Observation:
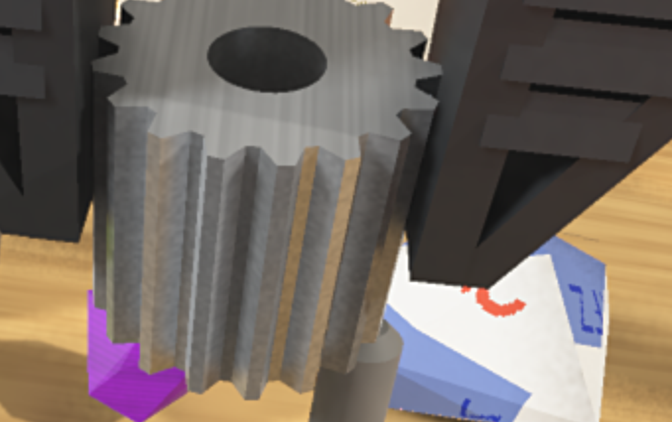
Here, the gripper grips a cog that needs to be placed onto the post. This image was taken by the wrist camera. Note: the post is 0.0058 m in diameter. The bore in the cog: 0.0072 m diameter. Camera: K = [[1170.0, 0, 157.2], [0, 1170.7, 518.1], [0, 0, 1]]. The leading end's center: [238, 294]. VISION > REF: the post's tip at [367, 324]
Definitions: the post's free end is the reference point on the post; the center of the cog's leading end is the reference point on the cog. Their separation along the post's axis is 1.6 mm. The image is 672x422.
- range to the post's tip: 8.8 cm
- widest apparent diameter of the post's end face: 44 px
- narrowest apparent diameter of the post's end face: 25 px

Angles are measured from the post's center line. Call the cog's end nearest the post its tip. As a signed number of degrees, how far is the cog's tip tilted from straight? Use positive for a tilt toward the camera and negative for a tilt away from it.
-8°

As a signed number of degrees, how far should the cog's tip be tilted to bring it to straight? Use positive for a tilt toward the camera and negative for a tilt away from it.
+8°
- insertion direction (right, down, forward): [-0.06, 0.71, 0.70]
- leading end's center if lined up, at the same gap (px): [371, 306]
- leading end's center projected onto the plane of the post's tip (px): [236, 312]
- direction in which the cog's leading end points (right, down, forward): [-0.04, 0.61, 0.79]
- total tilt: 8 degrees
